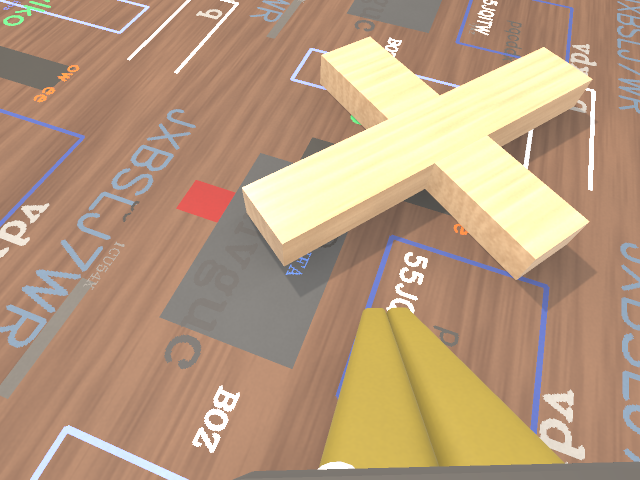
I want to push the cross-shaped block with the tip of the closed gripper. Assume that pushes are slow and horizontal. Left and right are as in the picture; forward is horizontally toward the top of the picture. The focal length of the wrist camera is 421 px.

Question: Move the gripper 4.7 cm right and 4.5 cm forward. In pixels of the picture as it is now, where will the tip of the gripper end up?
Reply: (522, 188)

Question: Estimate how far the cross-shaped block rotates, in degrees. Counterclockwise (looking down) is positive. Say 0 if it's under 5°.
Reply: 24
